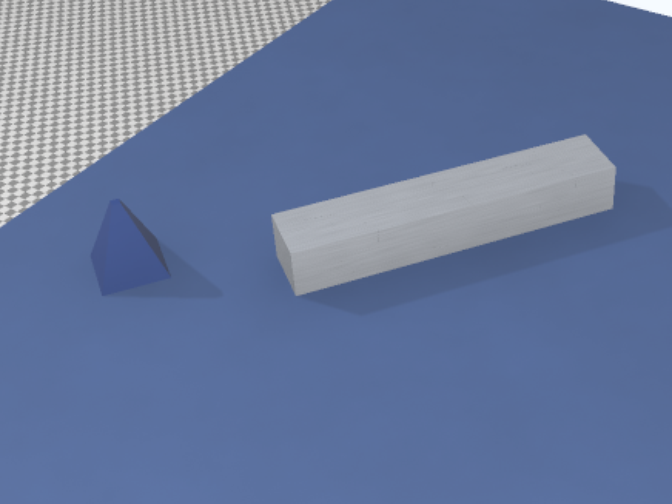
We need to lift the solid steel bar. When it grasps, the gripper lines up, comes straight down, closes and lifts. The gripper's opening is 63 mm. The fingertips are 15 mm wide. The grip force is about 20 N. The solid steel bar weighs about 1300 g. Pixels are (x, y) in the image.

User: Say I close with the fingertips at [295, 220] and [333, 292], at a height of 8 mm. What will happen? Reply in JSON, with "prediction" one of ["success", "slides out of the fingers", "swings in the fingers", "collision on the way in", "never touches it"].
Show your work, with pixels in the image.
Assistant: Way in: clear.
The fingers overlap it by 19 mm from their tips.
Width at the pads: 34 mm
Once gripped, the pads press on it head-on.
Weight: about 1300 g
Center of mass: [447, 211], 74 mm horizontally from the middle of where it's gripped
That's more twist than the pads can resist.
Answer: {"prediction": "swings in the fingers"}
